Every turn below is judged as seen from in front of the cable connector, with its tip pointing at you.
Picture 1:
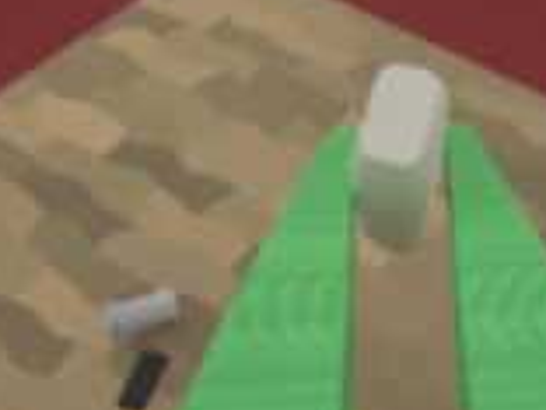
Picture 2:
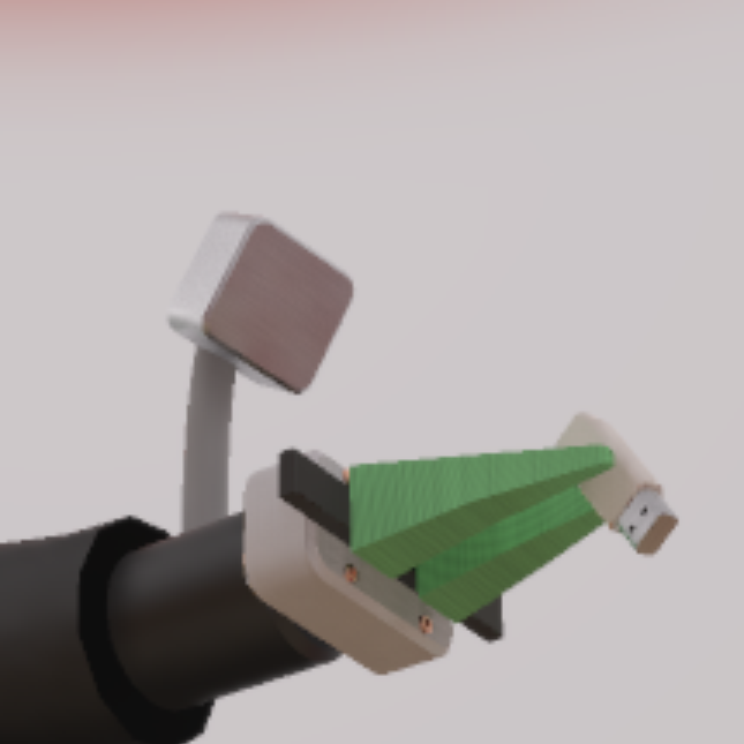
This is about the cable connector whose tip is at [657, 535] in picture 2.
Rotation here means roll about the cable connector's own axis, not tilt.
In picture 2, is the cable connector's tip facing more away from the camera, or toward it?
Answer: toward
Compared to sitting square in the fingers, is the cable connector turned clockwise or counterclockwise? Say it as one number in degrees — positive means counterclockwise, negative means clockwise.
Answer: 16
